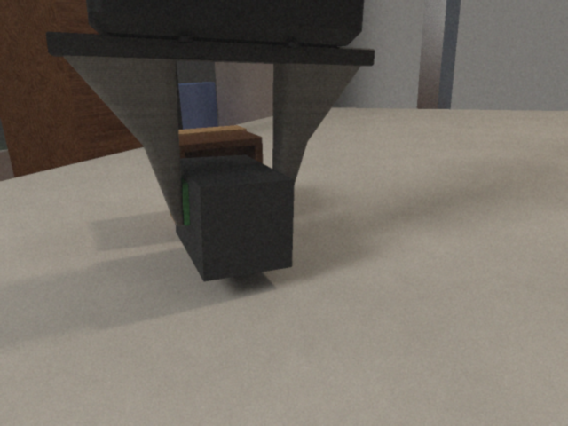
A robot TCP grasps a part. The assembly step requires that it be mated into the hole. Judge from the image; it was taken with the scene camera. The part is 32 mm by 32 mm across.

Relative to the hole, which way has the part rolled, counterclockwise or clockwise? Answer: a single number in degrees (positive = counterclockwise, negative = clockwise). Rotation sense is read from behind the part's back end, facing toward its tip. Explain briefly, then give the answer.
Across its tip, its midline runs from (173, 196) to (245, 190)
Matched to the hole, that would run from (173, 198) to (245, 188)
So it's rolled about 3° clockwise
Final answer: -3
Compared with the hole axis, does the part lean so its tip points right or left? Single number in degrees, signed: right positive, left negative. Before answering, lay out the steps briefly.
Tip at (211, 193)
50 mm back along its center line: (248, 229)
If it were straight, that would be at (248, 229)
The difference has a component of 0.7 px right
At about 2.88 px/mm, that's 0.7 / 2.88 = 0.2 mm
Its back end leans asin(0.2 / 50) = 0° that way
Final answer: 0
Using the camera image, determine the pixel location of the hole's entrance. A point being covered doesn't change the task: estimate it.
(224, 183)
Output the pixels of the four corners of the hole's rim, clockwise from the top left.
(186, 152), (255, 145), (258, 211), (192, 221)
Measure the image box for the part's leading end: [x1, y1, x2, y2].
[171, 154, 246, 232]
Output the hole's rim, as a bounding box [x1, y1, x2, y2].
[186, 145, 258, 221]
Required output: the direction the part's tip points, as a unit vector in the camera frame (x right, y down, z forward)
[-0.40, -0.28, 0.87]
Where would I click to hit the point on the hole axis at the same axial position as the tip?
(231, 189)
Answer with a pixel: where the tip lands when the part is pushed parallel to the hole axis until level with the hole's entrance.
(205, 187)
